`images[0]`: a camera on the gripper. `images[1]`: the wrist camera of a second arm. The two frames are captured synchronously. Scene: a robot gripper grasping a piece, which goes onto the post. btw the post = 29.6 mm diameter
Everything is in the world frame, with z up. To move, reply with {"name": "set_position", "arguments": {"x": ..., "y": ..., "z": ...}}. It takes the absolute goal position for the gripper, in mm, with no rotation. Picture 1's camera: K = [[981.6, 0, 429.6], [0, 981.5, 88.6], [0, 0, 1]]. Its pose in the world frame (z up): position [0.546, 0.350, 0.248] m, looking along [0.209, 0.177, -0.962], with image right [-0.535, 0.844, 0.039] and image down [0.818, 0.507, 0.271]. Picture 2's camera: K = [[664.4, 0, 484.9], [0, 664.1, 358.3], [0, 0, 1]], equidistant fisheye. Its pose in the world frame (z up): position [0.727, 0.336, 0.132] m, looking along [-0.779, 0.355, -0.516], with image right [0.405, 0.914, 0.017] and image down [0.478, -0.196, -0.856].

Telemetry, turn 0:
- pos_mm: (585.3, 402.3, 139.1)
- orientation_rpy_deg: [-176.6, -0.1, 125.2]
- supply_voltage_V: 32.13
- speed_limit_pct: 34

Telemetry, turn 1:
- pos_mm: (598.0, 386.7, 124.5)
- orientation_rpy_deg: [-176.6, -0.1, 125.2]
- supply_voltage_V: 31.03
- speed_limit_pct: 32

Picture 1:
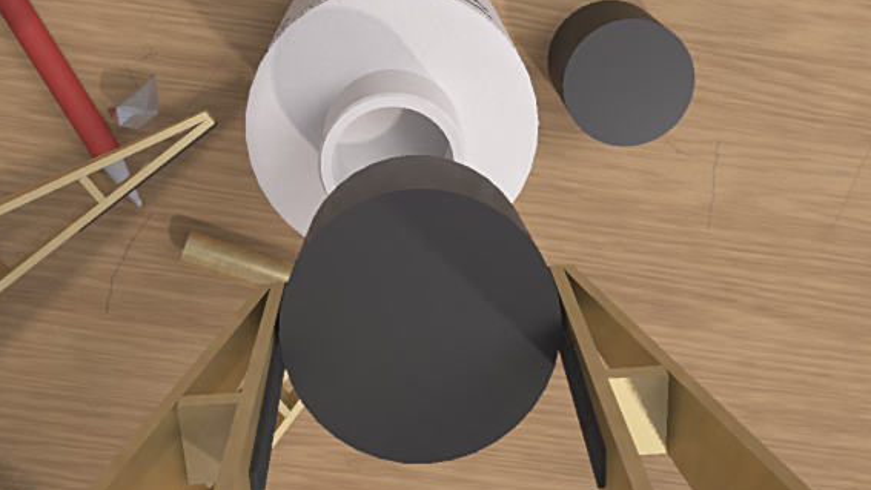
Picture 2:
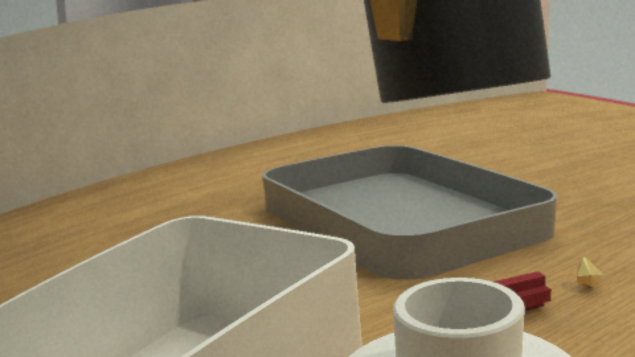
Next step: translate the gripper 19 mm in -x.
{"name": "set_position", "arguments": {"x": 579.0, "y": 386.7, "z": 124.5}}
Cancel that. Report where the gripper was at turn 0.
(585.3, 402.3, 139.1)
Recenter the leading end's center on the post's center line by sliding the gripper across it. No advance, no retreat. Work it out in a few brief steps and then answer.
Now at (598.0, 386.7, 124.5)
Move by (2.6, -2.5, 0.0)
x: 598.0 + 2.6 = 600.6
y: 386.7 - 2.5 = 384.2
z: 124.5 + 0.0 = 124.5
So: {"name": "set_position", "arguments": {"x": 600.6, "y": 384.2, "z": 124.5}}
